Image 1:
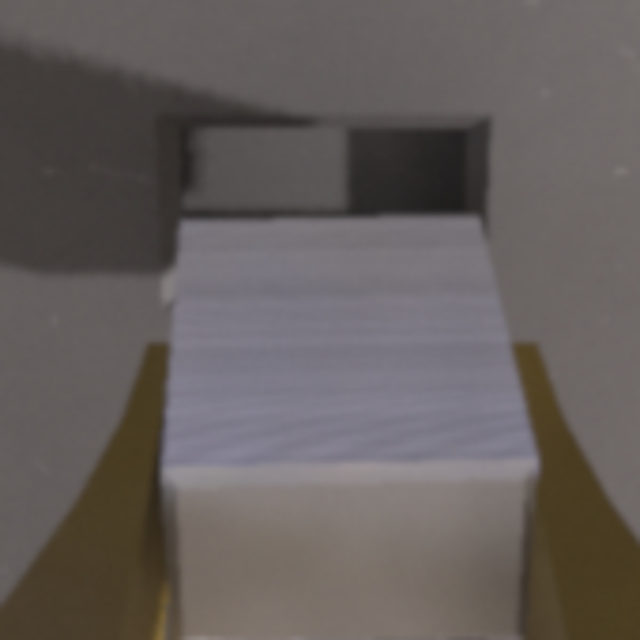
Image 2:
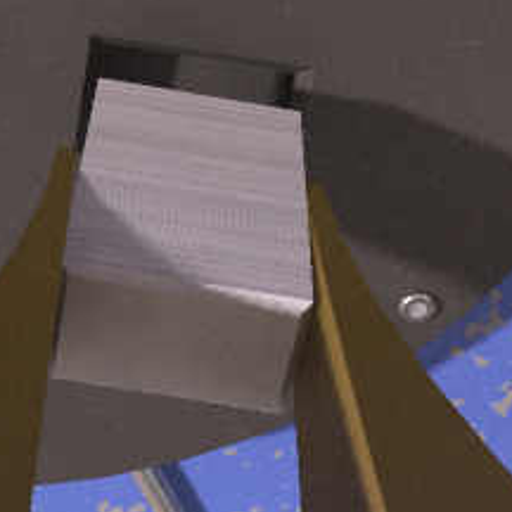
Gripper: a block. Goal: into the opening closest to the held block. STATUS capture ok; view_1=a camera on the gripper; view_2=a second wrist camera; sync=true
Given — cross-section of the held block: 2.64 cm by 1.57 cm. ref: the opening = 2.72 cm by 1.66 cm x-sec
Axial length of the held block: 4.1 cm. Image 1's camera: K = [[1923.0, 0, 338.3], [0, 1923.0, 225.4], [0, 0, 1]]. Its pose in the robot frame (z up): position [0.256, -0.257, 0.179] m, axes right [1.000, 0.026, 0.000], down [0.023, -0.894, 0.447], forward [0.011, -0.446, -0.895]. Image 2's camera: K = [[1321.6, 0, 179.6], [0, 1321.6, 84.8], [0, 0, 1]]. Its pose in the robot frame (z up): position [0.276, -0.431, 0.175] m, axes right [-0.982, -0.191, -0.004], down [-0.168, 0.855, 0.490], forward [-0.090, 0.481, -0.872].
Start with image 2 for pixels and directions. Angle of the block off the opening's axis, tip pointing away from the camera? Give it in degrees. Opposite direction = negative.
0
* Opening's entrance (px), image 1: [323, 214]
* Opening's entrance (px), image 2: [191, 114]
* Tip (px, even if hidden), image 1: [330, 291]
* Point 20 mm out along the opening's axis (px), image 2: [192, 195]
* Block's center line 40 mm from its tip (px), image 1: [350, 555]
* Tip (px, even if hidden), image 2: [189, 141]

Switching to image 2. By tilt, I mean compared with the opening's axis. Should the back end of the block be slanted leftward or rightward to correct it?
It should be slanted rightward.
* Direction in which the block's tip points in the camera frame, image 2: [0.04, -0.49, 0.87]
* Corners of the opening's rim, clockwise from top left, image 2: [103, 48], [298, 78], [274, 177], [87, 150]

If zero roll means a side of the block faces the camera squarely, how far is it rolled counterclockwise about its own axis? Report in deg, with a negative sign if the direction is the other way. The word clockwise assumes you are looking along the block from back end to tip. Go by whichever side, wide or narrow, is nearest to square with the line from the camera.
-6
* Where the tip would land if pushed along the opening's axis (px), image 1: [330, 236]

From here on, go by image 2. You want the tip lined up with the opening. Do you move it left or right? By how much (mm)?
0 mm
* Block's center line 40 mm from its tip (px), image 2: [175, 339]
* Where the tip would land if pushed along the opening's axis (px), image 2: [189, 100]

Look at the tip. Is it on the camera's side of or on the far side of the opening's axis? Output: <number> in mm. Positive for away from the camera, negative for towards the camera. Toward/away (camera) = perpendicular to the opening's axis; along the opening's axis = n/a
-2
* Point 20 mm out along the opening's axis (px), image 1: [321, 317]
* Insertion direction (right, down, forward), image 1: [0.00, -0.45, 0.89]
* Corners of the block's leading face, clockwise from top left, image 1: [192, 225], [466, 220], [462, 354], [197, 360]

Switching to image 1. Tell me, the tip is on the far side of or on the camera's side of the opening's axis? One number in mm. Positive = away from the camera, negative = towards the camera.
2
